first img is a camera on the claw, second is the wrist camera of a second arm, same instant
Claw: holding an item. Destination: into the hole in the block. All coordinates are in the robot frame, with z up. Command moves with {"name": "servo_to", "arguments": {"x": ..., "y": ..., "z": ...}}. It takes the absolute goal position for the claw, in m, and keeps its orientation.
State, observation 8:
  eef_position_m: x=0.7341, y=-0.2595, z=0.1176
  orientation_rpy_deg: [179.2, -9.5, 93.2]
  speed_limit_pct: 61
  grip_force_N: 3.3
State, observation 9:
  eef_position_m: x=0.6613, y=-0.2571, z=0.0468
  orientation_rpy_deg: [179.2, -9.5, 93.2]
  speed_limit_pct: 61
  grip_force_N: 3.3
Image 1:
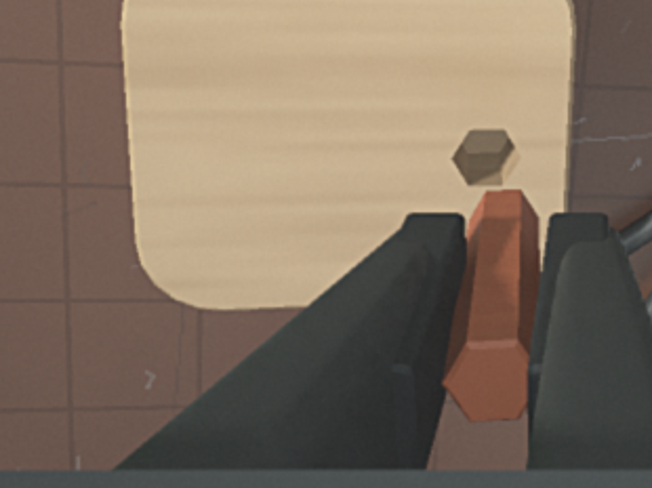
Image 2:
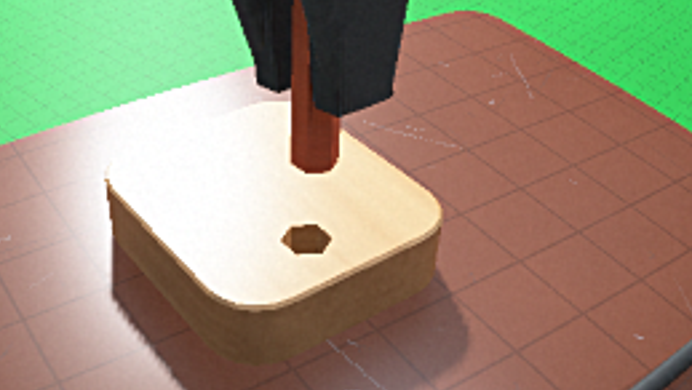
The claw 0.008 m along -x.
{"name": "servo_to", "arguments": {"x": 0.6533, "y": -0.2571, "z": 0.0468}}
